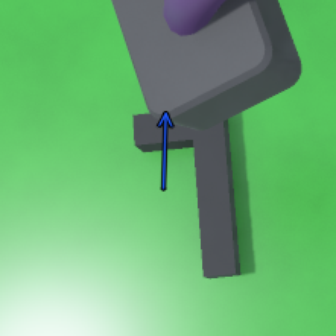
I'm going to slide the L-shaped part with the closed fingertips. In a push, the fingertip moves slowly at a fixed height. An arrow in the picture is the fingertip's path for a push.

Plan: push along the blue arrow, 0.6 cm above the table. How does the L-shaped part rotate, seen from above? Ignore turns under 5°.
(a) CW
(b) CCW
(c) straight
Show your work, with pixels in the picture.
The push goes from [163, 188] to [165, 113].
In the picture, it goes mostly up.
The center of mass is at [203, 176].
The push's line passes left of the center of mass.
Pushing up, left of the center of mass, turns it clockwise.
Answer: a
